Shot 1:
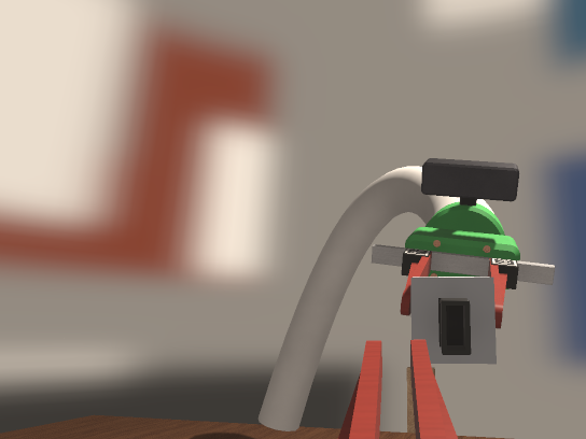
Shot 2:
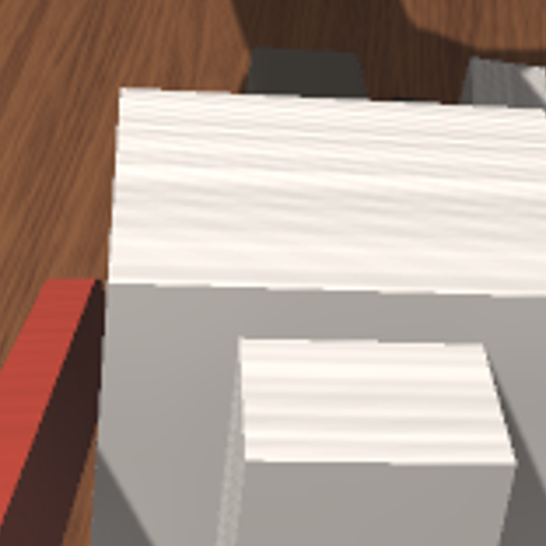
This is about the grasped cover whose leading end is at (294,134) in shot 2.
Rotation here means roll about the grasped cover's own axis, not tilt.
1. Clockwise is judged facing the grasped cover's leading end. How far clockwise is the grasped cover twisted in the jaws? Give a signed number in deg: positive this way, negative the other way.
-7
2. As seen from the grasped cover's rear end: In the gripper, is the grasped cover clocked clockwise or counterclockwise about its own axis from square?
clockwise
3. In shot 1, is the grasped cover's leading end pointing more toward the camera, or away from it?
toward
